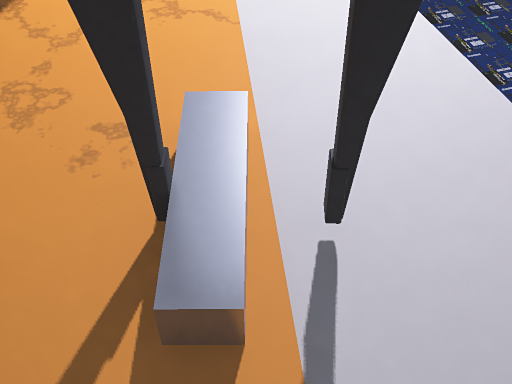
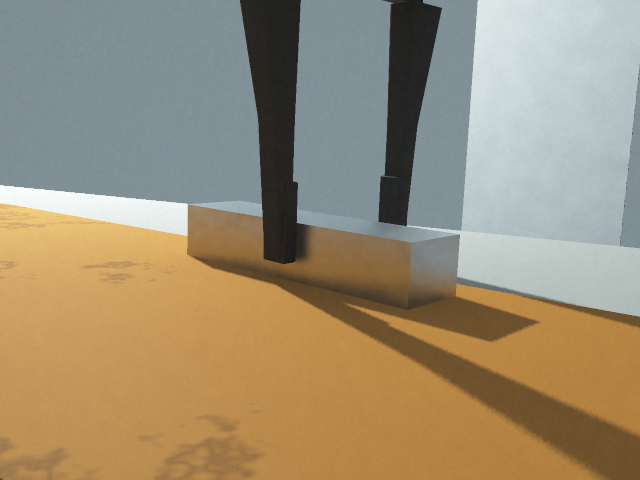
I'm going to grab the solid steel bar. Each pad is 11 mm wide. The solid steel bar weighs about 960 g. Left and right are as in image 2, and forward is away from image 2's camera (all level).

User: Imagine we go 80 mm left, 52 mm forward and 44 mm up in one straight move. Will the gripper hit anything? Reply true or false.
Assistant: false
